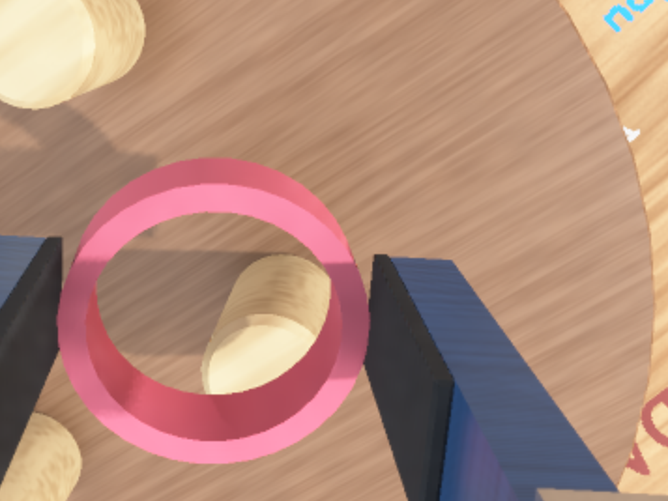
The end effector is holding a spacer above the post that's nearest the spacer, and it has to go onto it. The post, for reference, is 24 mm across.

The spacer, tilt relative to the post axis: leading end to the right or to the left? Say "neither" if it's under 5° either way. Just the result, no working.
Left
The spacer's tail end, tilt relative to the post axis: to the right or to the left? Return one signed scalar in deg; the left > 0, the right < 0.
-11.5
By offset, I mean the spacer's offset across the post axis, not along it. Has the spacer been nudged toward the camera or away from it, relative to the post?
Toward it
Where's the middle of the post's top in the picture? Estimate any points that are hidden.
(265,380)
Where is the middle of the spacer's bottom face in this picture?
(213,292)
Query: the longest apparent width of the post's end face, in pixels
117 px
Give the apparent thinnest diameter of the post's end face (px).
105 px
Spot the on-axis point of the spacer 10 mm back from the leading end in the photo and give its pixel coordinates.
(214,323)
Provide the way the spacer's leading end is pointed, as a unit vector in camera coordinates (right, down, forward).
[-0.03, -0.30, 0.95]
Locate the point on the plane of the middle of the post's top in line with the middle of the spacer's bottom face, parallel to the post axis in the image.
(233,254)
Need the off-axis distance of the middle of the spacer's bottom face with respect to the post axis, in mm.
24.1 mm
